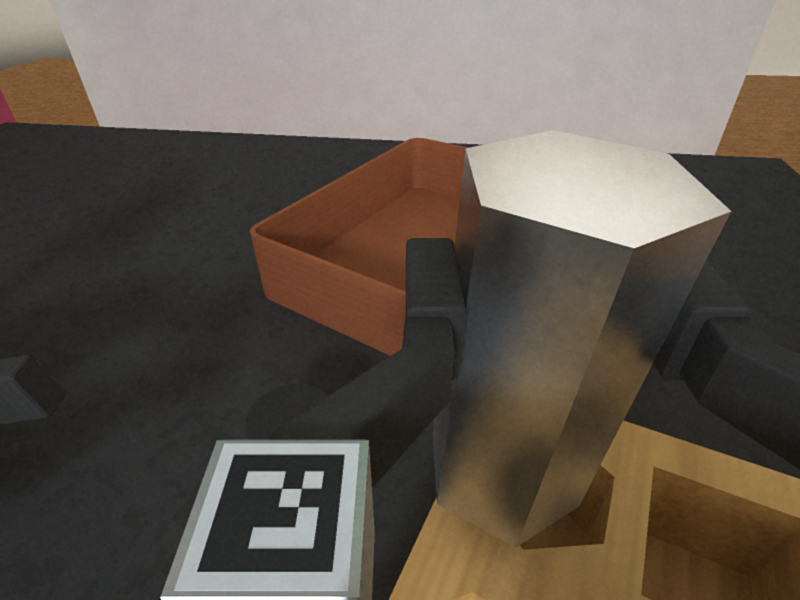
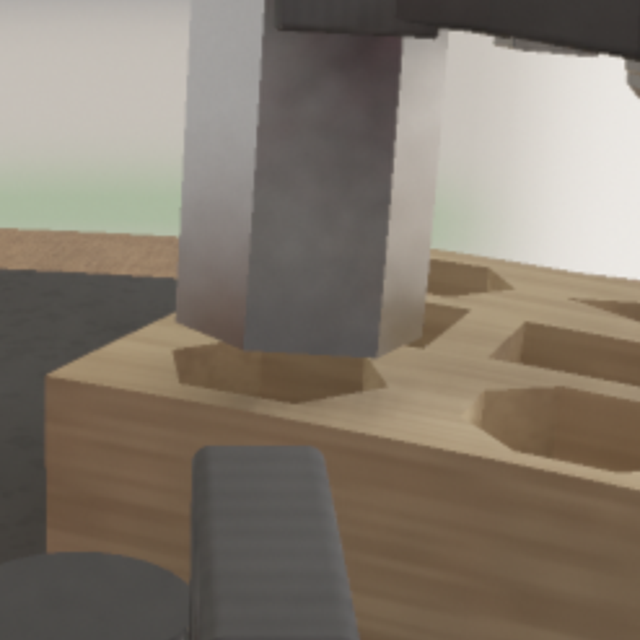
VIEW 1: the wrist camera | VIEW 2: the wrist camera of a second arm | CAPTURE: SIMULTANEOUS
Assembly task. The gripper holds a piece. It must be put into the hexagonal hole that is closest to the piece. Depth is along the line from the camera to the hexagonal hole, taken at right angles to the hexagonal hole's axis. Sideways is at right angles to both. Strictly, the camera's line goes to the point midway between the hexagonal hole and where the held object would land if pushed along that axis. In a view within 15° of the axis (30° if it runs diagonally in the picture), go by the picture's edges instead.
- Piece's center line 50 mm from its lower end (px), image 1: (541, 329)
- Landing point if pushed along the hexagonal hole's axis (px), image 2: (296, 390)
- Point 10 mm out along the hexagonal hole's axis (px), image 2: (279, 312)
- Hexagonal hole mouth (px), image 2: (277, 367)
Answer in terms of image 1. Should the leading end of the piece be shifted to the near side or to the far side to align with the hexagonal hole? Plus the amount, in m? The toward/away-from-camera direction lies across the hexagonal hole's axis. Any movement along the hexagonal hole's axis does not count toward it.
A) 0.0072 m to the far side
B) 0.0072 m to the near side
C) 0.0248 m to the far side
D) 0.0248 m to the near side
A
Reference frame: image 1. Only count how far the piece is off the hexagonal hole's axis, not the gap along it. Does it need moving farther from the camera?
Yes.
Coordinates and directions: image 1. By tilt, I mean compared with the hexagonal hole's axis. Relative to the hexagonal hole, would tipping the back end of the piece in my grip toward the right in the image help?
No
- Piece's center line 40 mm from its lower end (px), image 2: (316, 87)
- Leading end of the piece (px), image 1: (501, 467)
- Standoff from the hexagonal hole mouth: 0.0107 m
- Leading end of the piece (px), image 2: (299, 329)
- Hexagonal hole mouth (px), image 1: (542, 482)
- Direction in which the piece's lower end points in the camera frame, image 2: [-0.04, 0.91, 0.42]
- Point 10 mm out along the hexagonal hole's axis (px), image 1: (548, 461)
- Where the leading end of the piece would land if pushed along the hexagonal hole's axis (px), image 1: (497, 489)
